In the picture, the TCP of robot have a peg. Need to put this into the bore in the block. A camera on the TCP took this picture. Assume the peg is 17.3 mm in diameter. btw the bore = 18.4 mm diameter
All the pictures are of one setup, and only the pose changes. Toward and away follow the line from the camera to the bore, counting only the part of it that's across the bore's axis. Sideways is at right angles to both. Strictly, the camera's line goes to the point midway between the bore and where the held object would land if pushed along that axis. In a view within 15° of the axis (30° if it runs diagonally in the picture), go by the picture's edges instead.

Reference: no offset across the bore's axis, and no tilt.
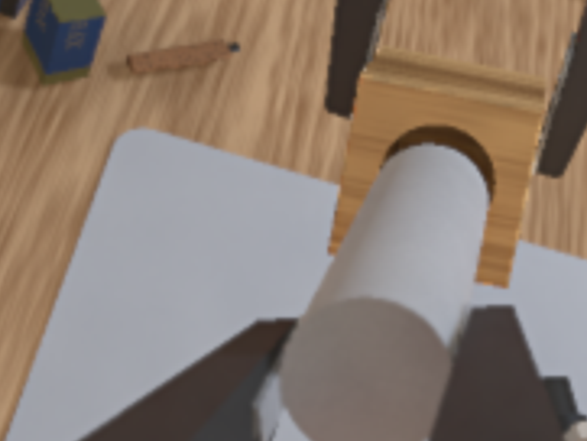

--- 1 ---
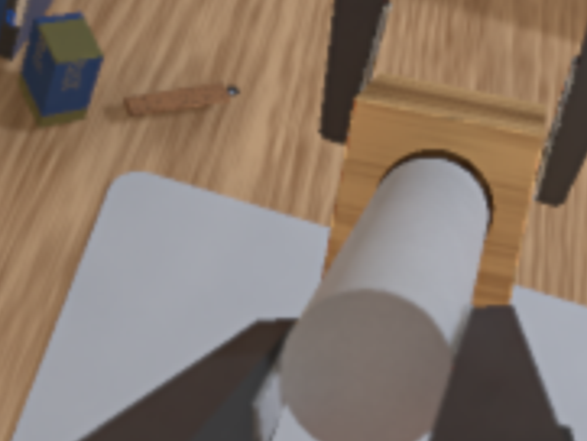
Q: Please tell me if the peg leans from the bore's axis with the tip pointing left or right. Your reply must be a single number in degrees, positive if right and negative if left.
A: 0

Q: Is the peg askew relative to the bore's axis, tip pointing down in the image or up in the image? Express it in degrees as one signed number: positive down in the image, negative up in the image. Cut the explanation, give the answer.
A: 0

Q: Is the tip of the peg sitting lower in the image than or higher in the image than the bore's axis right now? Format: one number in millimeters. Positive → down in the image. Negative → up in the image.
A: -0.1

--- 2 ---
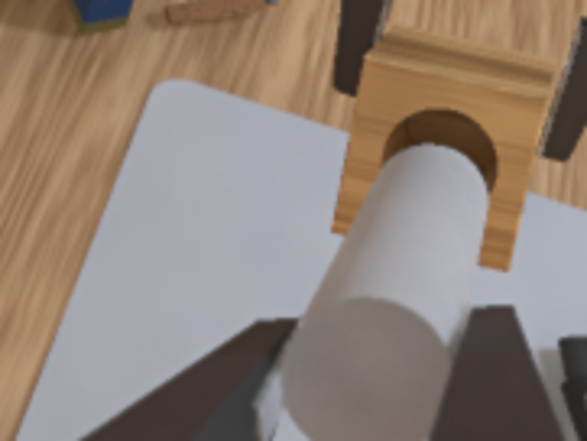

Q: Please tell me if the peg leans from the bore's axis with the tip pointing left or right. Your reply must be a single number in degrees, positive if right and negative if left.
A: -1

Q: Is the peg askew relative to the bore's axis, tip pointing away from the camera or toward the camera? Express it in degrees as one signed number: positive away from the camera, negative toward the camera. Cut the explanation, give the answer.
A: +3

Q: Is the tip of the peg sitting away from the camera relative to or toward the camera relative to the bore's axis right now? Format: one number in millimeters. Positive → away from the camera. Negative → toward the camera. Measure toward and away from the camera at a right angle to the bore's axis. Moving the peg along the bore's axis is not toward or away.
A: +1.8

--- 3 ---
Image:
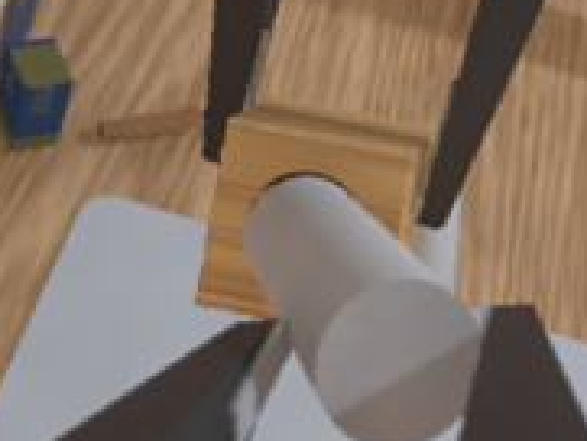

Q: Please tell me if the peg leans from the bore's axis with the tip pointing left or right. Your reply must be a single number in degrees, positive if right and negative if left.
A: -21

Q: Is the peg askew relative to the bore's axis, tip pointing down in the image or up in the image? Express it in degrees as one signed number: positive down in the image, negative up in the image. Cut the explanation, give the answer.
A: +1

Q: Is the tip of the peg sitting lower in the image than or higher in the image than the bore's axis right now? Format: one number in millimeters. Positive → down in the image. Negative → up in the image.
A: -1.4

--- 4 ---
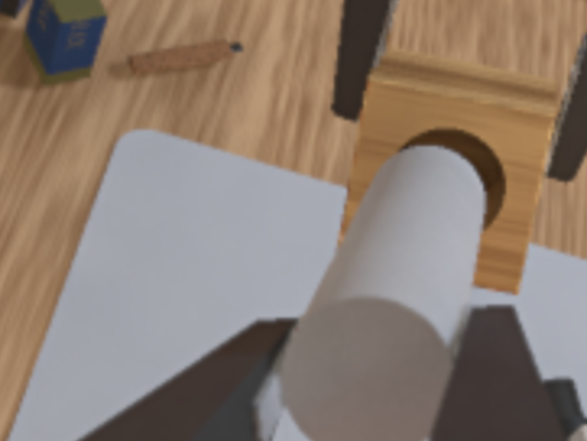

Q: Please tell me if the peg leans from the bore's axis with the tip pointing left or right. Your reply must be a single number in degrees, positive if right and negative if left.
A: 0

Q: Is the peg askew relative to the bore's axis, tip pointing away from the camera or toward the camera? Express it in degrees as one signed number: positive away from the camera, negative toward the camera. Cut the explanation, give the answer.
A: 0

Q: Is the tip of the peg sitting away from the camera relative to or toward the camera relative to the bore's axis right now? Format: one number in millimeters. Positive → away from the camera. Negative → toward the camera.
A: +1.0
